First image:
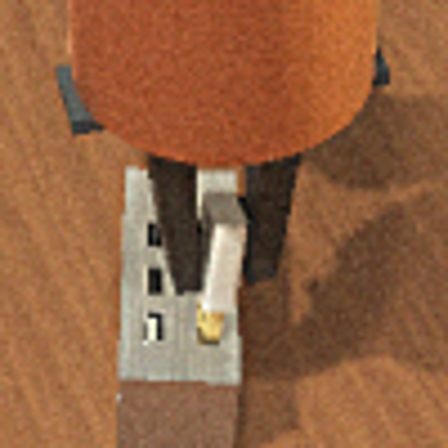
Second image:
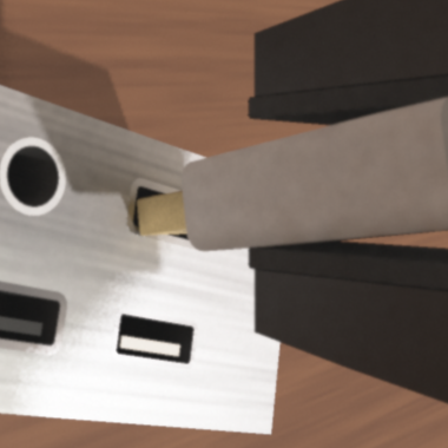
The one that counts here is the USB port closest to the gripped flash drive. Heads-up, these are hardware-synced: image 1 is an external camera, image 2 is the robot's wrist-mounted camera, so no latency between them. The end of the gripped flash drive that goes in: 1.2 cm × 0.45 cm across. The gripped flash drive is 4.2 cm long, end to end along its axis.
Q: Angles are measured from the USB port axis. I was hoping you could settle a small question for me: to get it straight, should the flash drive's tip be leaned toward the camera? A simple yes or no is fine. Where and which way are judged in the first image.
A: No
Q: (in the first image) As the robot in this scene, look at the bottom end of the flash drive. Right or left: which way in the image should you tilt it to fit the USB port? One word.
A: right
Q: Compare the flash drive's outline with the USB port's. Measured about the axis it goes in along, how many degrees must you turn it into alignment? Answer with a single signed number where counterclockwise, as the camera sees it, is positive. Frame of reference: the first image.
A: -14 degrees
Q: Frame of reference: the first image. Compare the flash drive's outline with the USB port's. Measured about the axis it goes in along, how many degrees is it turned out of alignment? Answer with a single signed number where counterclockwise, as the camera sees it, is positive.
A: +14 degrees
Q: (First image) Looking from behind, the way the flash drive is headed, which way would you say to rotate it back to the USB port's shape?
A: Clockwise.
